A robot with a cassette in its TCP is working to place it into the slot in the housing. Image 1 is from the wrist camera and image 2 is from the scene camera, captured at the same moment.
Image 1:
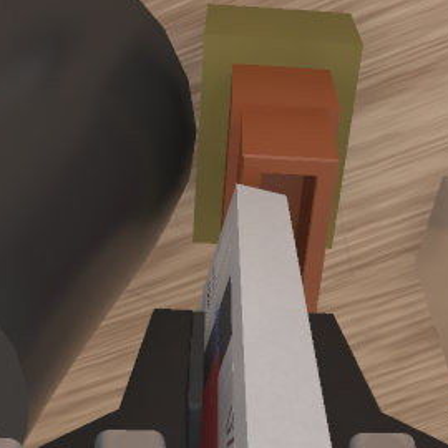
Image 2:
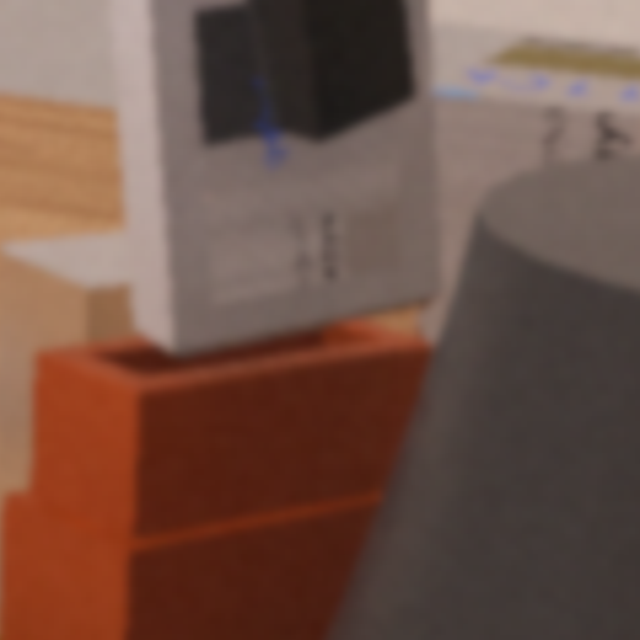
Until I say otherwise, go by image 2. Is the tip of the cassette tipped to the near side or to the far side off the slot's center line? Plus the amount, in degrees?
4° to the far side
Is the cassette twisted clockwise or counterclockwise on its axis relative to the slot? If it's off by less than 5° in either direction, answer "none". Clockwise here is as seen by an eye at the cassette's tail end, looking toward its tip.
Clockwise
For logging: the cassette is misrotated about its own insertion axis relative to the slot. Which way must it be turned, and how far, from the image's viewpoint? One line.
counterclockwise 12 degrees
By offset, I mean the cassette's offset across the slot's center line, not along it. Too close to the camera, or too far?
Too close.
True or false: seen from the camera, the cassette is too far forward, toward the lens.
True
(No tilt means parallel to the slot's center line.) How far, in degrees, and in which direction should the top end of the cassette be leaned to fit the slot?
6° to the right
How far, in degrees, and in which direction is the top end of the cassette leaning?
6° to the left
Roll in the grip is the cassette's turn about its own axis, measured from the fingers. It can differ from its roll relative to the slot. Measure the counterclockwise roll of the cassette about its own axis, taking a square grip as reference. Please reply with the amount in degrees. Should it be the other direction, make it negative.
-12
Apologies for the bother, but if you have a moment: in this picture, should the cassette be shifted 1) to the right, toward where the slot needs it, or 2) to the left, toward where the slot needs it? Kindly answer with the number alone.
2
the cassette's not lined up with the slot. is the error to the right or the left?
to the right
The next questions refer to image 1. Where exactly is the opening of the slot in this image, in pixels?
(281, 244)
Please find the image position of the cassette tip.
(237, 258)
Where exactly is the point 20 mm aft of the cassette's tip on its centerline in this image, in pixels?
(240, 334)
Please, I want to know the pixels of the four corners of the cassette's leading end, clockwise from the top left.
(241, 187), (277, 196), (234, 325), (199, 317)
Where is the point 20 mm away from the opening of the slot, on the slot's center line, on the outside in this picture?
(288, 328)
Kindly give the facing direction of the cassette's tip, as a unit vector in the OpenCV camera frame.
[-0.07, -0.29, 0.96]
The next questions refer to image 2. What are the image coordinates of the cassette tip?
(290, 322)
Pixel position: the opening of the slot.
(237, 345)
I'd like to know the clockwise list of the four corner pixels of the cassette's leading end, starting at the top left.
(151, 339), (395, 288), (427, 304), (179, 357)
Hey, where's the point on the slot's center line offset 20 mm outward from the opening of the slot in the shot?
(247, 150)
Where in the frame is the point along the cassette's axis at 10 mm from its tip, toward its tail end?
(284, 224)
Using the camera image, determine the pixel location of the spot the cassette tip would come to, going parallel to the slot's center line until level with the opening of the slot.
(288, 364)
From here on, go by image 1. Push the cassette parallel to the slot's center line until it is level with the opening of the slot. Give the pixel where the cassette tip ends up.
(237, 242)
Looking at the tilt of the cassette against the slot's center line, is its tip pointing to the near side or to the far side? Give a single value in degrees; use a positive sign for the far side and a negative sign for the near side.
7
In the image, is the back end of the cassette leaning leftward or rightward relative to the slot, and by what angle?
Rightward, 2°
